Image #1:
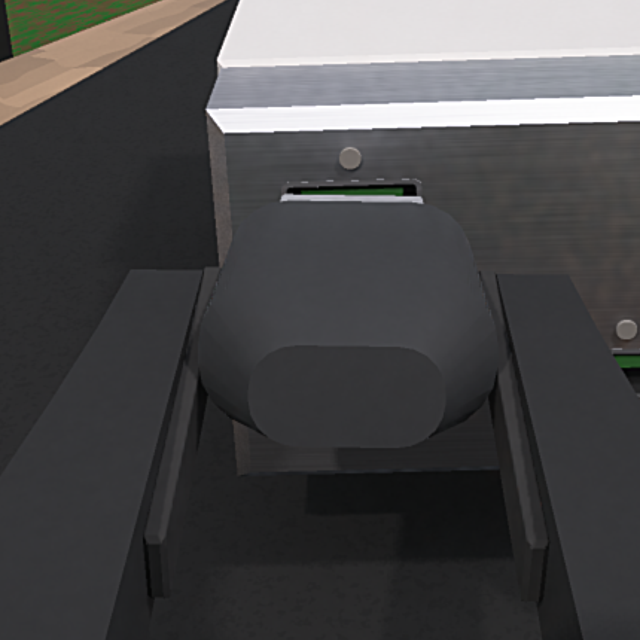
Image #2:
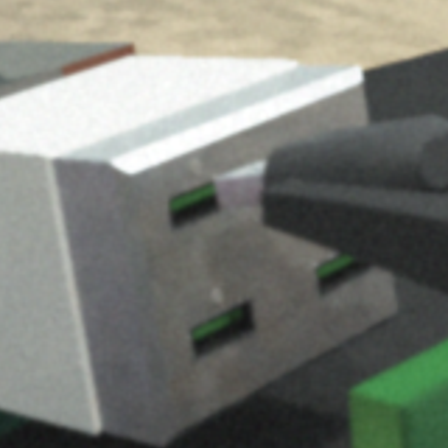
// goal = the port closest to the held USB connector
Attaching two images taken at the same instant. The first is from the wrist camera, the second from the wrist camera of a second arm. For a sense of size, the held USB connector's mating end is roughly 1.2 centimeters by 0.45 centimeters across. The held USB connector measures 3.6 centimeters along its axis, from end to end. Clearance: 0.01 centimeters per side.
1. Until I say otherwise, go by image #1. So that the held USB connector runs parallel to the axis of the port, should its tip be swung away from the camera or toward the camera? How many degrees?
Toward, 9 deg

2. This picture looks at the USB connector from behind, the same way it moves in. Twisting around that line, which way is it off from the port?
Clockwise.

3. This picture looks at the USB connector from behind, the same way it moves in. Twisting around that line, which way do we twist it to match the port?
Counterclockwise.

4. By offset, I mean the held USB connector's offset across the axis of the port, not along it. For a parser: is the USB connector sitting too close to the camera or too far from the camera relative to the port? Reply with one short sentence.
It is too close to the camera.

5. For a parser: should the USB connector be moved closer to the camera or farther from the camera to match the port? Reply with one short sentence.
It should be moved farther from the camera.
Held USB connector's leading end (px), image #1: [351, 220]
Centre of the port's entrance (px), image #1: [352, 208]
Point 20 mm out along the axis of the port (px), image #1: [350, 312]
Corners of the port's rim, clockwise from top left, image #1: [286, 187], [416, 183], [417, 229], [288, 232]
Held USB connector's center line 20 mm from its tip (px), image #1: [349, 298]
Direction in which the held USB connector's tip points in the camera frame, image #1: [0.00, -0.22, 0.97]
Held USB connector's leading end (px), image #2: [247, 184]
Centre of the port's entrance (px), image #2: [200, 202]
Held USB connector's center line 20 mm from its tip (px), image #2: [352, 170]
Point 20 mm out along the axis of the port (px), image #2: [304, 214]
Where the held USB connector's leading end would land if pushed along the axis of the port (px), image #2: [197, 179]
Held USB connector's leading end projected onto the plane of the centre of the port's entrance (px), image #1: [352, 175]

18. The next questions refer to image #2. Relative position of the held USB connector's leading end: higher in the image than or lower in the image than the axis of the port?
Higher

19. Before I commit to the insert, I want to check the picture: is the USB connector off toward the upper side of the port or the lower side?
It's off toward the upper side in the picture.
